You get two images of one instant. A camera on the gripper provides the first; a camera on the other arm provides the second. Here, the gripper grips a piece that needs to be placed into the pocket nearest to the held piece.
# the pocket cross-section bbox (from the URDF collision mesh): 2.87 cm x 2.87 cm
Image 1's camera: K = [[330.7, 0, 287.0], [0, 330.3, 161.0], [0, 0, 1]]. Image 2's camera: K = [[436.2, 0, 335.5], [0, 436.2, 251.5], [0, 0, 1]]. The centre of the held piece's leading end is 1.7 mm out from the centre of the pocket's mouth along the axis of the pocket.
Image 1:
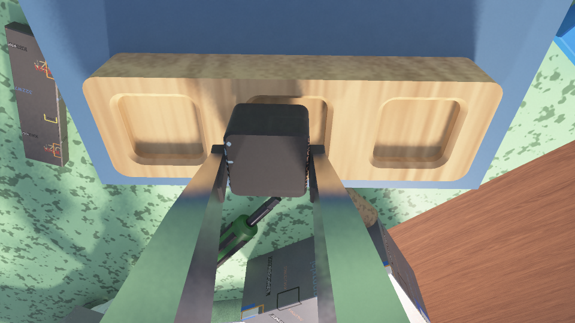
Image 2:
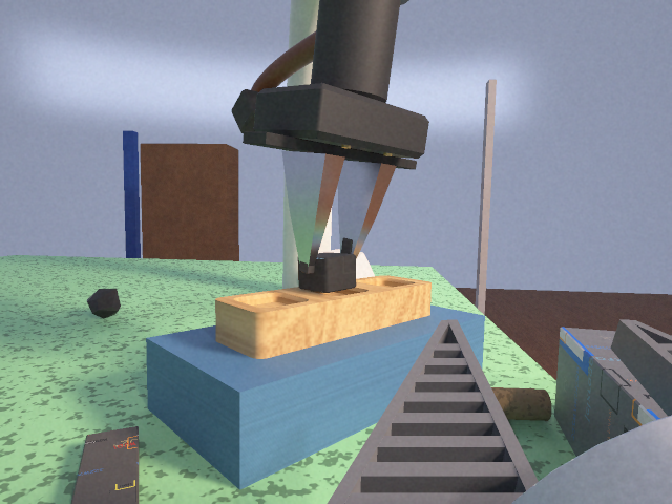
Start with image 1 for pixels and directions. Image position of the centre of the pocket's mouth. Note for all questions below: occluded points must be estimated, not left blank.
(288, 134)

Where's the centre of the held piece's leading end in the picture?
(271, 135)

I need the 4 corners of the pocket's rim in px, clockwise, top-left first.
(248, 100), (329, 101), (323, 163), (253, 162)

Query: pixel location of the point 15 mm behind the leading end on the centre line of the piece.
(268, 158)

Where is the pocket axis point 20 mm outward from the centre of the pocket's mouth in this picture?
(288, 167)

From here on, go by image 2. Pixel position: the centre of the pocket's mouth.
(335, 289)

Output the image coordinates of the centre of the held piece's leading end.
(327, 288)

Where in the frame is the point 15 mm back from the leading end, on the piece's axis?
(326, 263)

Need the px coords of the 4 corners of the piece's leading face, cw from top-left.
(298, 288), (328, 283), (356, 287), (326, 293)

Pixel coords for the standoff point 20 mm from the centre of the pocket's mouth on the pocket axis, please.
(336, 257)

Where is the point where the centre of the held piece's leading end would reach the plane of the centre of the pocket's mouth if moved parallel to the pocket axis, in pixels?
(327, 290)

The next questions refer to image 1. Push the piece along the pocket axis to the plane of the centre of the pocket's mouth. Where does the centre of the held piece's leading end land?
(271, 132)

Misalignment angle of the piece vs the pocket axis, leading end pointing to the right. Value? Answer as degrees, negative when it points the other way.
1.6

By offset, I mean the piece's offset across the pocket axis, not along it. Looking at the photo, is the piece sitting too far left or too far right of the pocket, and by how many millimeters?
Too far left, 6.4 mm

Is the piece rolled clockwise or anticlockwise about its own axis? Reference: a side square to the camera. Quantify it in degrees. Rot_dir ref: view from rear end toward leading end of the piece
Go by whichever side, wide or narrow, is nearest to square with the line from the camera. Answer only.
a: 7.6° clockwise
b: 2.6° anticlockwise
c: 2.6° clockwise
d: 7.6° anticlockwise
d

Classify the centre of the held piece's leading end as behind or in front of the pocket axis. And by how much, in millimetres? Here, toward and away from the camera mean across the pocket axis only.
0.3 mm in front
